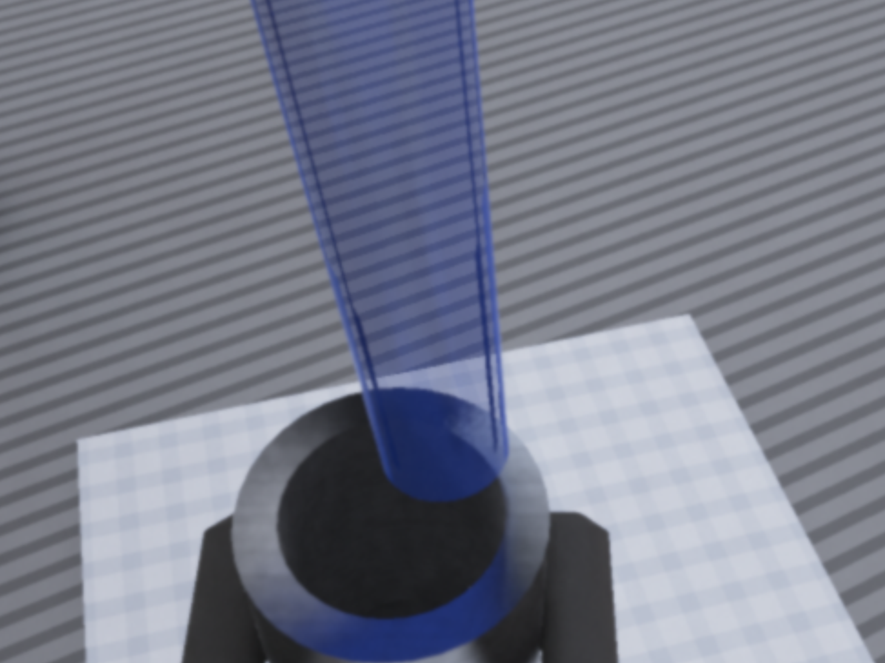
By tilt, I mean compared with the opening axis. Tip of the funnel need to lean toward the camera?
No

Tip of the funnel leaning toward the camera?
Yes

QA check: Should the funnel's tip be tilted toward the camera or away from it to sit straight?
The tip should be tilted 6° away from the camera.

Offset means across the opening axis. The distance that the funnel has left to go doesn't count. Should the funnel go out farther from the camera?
No

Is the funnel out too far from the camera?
Yes

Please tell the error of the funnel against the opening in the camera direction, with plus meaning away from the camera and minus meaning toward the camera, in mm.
+3.3 mm

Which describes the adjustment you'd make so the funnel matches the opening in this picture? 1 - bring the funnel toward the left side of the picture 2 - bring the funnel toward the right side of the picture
1

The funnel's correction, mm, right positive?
-4.5 mm

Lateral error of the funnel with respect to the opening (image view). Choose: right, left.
Right

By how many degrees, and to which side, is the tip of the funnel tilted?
5° to the right

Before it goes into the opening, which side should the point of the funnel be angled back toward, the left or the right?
It should be angled back toward the left.
